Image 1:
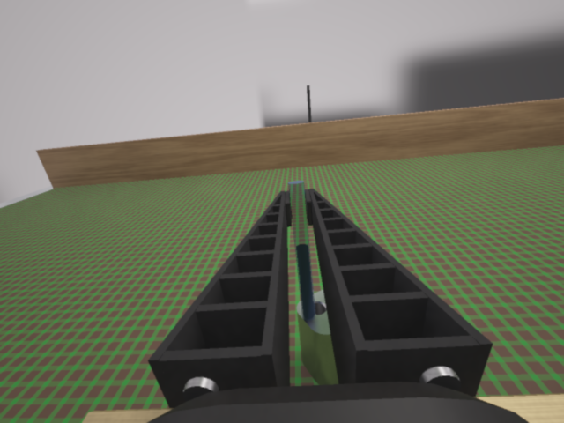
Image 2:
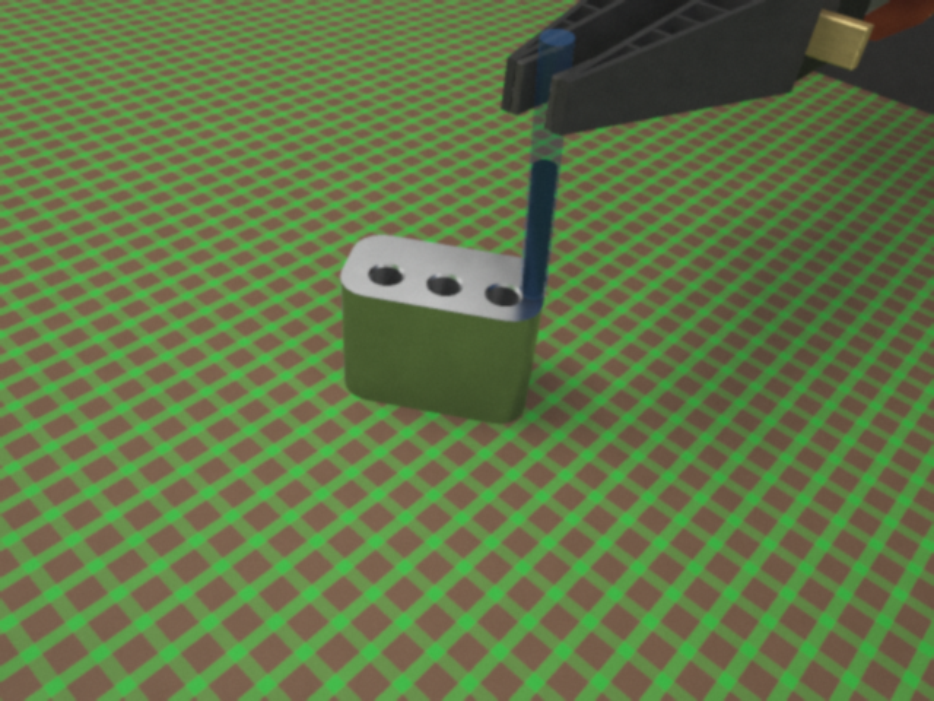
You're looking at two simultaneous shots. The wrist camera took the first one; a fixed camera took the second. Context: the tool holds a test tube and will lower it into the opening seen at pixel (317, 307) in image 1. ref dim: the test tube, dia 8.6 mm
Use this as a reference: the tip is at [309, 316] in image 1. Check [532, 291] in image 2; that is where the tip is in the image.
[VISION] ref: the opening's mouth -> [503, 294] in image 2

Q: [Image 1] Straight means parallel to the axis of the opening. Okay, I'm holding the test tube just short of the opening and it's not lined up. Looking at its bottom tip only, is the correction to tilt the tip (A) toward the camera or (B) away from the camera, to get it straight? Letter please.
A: B
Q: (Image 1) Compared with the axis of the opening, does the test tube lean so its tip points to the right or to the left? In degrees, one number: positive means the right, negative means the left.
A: 1
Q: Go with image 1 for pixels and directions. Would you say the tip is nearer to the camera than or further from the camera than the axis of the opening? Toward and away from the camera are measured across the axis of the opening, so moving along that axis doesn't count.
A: Nearer
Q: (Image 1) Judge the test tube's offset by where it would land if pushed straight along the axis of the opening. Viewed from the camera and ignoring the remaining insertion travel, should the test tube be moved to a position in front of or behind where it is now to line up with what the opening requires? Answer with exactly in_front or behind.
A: behind
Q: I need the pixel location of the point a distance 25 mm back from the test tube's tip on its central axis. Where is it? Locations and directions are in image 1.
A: [305, 281]
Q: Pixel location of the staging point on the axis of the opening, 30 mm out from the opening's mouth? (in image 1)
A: [315, 269]
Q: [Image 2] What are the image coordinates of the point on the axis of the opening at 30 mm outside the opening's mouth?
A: [513, 215]
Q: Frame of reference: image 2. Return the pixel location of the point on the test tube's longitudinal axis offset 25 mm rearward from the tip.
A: [538, 231]
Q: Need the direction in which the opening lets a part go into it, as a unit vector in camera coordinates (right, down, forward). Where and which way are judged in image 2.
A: [-0.08, 0.74, 0.67]
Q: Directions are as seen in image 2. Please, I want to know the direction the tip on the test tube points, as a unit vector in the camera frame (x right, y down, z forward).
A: [-0.01, 0.67, 0.74]
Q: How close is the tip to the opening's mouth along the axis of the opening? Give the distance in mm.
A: 0.6 mm
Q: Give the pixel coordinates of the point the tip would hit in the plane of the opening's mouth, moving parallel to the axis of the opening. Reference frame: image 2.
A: [532, 293]
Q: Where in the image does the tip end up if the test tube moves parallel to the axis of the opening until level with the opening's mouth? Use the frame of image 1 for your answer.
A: [309, 317]
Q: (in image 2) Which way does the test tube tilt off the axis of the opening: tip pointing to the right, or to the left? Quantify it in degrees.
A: 3° right
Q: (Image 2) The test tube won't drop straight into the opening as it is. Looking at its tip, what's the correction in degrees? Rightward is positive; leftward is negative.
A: -3°
